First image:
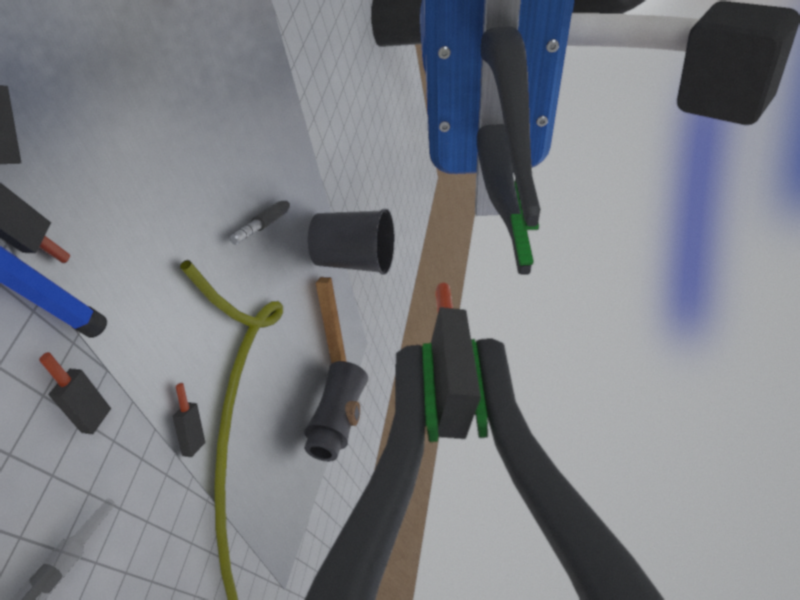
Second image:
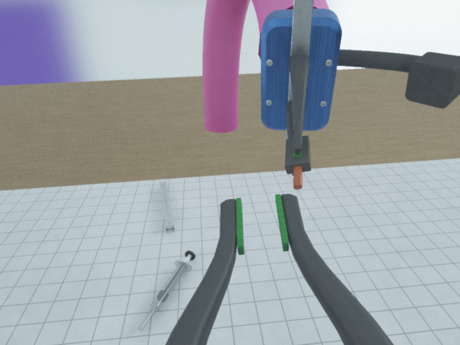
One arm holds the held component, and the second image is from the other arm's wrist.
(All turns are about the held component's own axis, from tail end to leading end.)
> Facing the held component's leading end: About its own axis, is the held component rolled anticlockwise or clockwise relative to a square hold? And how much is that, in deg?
anticlockwise, 15°
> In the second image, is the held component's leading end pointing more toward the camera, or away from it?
toward
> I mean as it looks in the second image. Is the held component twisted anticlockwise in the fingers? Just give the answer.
yes
